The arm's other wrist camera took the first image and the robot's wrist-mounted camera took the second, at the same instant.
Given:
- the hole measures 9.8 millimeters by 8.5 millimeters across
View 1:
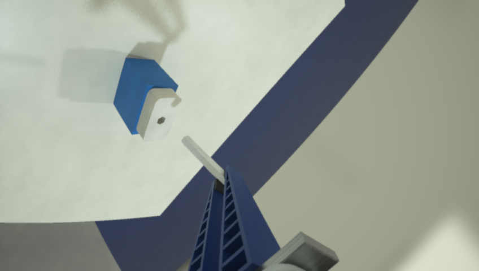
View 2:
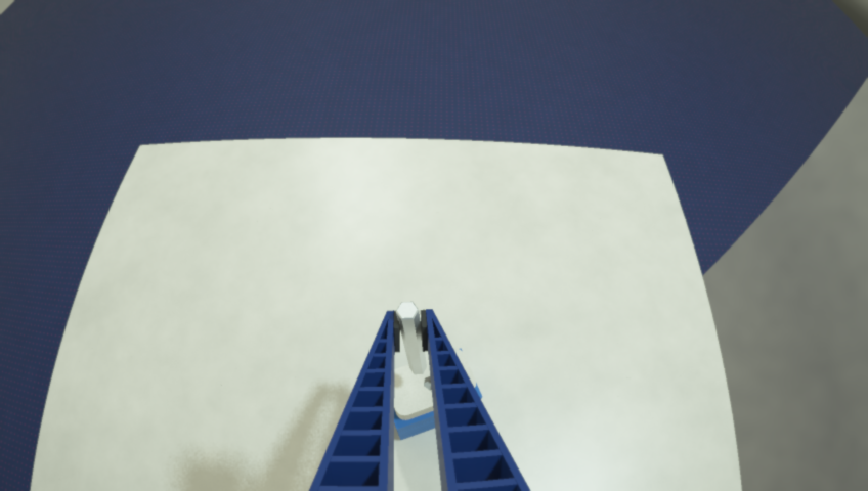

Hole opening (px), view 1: (161, 120)
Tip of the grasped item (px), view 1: (185, 139)
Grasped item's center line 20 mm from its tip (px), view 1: (199, 153)
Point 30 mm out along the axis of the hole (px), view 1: (177, 141)
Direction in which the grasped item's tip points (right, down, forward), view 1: [-0.70, -0.61, 0.38]
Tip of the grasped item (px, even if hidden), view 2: (418, 367)
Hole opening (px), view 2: (430, 382)
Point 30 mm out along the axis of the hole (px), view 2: (431, 369)
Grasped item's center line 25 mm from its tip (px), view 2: (415, 350)
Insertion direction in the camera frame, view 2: [-0.02, 0.53, 0.85]
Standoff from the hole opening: 35.5 mm
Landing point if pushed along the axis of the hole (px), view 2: (418, 384)
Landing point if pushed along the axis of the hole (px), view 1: (165, 114)
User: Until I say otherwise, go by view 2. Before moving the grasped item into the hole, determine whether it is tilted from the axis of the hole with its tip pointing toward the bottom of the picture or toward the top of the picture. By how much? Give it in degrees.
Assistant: 3° down
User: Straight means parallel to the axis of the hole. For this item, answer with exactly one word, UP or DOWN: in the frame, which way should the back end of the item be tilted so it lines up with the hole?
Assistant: DOWN
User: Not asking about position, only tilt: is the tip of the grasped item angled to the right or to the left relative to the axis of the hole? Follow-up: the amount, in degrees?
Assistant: 3° right
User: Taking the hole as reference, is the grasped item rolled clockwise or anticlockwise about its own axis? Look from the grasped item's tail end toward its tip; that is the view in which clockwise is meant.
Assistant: Clockwise
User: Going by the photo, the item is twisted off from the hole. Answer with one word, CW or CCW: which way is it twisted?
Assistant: CW
